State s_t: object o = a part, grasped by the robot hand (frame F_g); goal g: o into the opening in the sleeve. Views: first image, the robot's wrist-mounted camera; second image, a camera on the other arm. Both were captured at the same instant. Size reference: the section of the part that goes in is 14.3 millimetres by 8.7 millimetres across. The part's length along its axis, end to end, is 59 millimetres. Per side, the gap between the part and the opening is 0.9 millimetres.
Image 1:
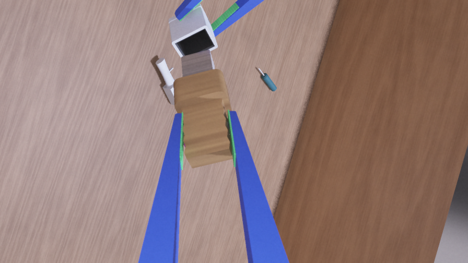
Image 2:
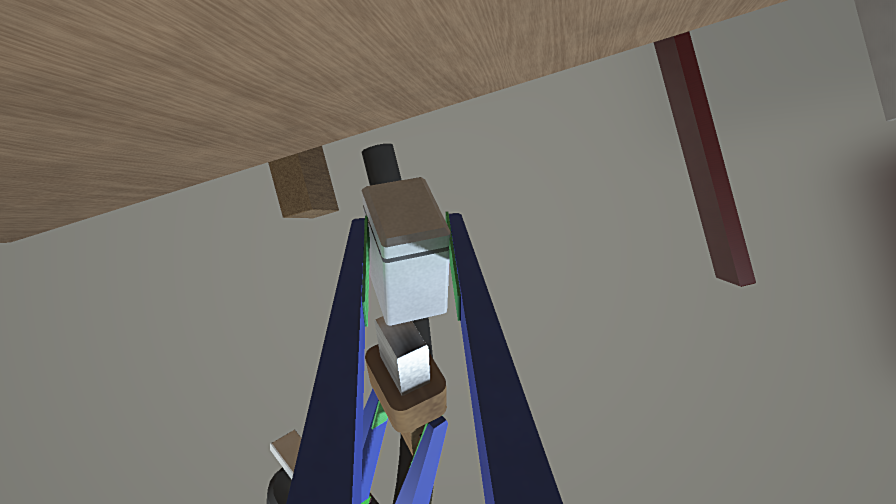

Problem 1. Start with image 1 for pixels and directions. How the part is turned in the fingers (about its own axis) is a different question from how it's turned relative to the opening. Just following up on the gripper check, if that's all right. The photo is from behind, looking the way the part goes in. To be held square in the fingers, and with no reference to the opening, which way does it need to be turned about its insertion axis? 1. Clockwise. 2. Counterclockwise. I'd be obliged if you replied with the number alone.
1
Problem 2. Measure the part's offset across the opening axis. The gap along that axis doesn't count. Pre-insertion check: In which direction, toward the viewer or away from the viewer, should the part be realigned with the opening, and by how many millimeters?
Away from the viewer, 1.7 mm
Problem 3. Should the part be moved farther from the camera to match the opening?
Yes
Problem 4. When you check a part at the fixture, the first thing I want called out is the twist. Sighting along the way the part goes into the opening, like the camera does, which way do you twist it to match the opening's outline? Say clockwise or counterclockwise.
counterclockwise
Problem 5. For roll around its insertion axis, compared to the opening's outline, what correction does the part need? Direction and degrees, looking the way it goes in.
Counterclockwise 10.5°
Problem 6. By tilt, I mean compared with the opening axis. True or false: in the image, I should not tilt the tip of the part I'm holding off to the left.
False
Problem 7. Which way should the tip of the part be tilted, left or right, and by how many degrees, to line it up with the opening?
Left, 3.9 degrees
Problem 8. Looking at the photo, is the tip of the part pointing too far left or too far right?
It's pointing too far right.
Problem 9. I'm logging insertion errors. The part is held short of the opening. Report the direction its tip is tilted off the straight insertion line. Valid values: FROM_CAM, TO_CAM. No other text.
TO_CAM
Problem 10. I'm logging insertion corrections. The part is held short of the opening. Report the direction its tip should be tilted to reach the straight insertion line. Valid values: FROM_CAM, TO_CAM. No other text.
FROM_CAM
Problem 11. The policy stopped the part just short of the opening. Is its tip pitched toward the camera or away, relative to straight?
Its tip is pitched toward the camera.
